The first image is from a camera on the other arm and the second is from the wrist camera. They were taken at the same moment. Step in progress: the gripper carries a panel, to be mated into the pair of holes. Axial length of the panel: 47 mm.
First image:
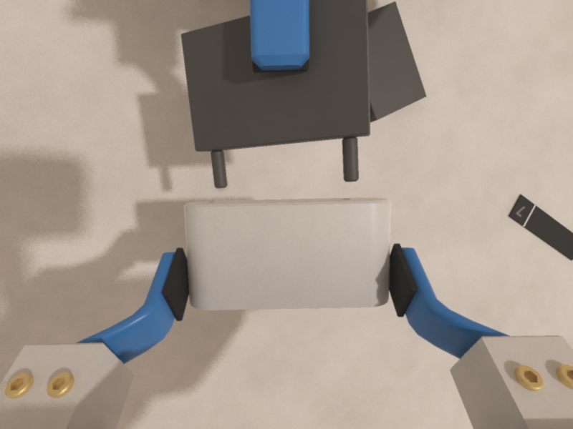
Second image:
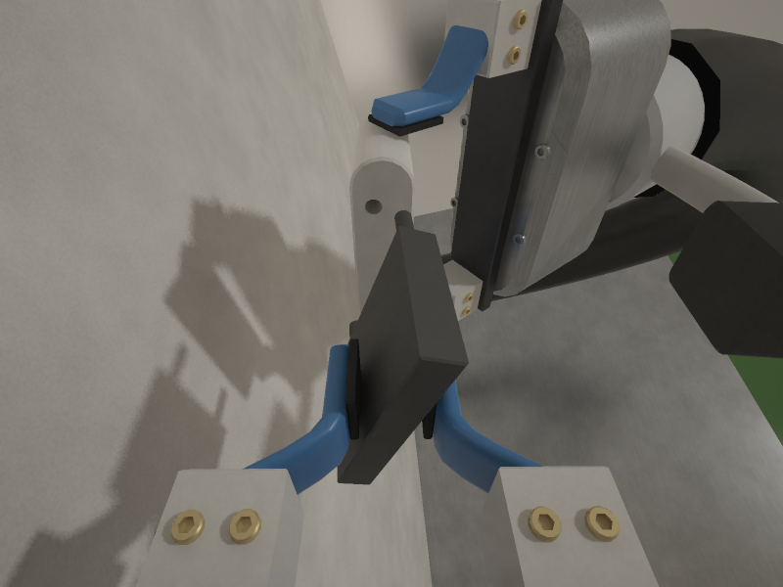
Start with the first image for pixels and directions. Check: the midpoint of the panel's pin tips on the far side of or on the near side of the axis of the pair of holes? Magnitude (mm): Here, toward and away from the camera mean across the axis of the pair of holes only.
0 mm

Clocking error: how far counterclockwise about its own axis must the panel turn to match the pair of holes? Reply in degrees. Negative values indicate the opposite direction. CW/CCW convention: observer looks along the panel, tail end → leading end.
+19

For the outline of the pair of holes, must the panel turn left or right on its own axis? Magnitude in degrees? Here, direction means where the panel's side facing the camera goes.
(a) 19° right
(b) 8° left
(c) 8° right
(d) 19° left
a

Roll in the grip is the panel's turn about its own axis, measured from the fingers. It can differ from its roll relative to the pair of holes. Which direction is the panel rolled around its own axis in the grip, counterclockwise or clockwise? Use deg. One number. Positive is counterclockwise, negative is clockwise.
-19

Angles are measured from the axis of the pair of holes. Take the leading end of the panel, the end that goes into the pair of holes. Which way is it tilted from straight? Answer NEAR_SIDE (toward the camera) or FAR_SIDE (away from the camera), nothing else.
FAR_SIDE

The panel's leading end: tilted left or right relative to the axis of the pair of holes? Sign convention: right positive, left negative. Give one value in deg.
+3

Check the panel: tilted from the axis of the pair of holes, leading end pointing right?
Yes
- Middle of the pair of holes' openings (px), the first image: (275, 200)
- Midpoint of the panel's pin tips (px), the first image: (281, 184)
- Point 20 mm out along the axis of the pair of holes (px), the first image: (274, 134)
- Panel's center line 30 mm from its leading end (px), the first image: (273, 80)
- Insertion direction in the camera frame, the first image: [0.02, 0.99, 0.11]
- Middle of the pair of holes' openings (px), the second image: (375, 270)
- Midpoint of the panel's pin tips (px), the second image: (376, 276)
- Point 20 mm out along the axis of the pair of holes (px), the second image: (374, 320)
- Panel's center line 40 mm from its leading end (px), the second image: (387, 406)
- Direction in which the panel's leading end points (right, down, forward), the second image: [-0.07, -0.71, 0.70]
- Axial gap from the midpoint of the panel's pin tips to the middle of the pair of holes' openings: 5 mm
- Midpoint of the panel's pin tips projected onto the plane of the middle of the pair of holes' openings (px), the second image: (376, 265)
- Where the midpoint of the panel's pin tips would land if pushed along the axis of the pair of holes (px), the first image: (281, 200)
